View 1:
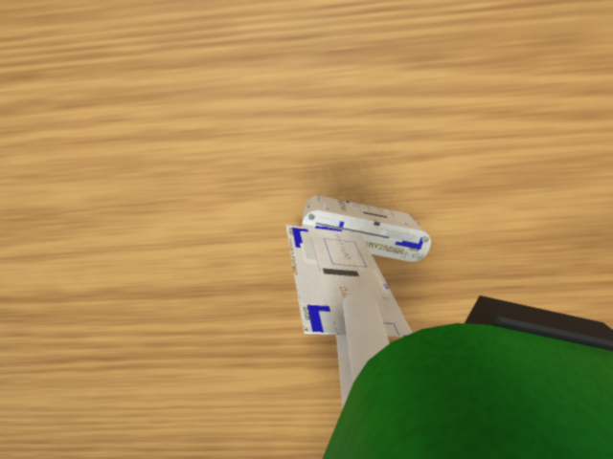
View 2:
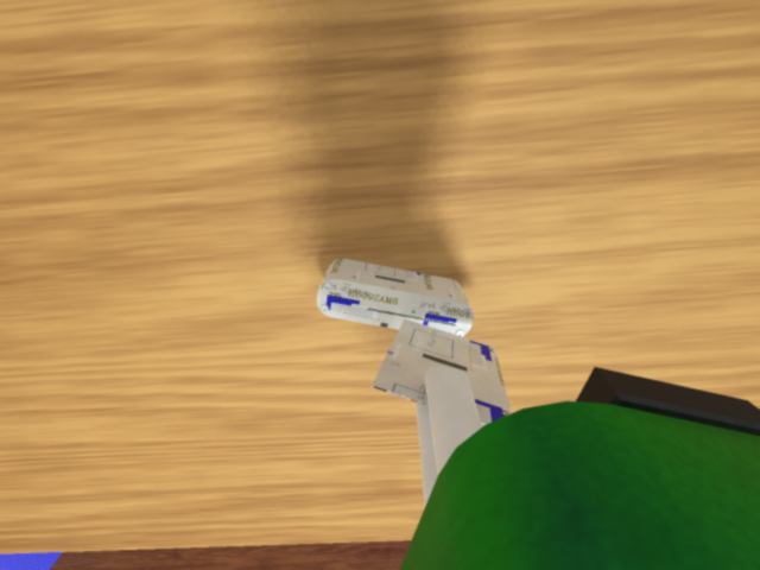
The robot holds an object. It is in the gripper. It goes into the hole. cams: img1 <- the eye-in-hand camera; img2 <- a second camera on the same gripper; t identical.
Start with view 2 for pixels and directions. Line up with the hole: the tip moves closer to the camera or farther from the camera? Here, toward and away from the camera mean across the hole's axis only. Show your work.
View 2: tip at [448, 333], hole at [412, 317]
View 1: tip at [324, 230], hole at [352, 230]
Let g be the gap along the axis, d the offset away from view 2's camera, and s the offset to the right in view 2
s ≈ 19.0 mm
In view 2 it looks 11.6 mm out along the axis: 0.47 g + 0.88 d - 0.08 s = 11.6
In view 1 it looks -5.3 mm out along the axis: 0.4 g - 0.91 d - 0.06 s = -5.3
Solving: g = 10.6 mm, d = 9.2 mm
=> closer
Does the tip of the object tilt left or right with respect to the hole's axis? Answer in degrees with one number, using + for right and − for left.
8
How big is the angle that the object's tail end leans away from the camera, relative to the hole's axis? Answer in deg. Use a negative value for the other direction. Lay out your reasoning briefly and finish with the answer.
If it were straight, the object would be seen about 31° from end-on
It's seen about 19° from end-on
Its tail end leans 31 - 19 = 12° closer to the camera, so its tip points farther from the camera
=> -12
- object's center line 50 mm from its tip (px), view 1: [342, 280]
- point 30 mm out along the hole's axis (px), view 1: [357, 249]
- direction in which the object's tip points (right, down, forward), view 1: [-0.15, -0.55, 0.82]
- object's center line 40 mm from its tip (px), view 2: [446, 360]
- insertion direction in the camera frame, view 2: [0.02, -0.39, 0.92]
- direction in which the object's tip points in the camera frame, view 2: [0.20, -0.20, 0.96]
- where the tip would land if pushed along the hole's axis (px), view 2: [445, 324]
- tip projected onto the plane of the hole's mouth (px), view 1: [324, 224]
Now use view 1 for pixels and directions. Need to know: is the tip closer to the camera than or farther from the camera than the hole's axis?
closer
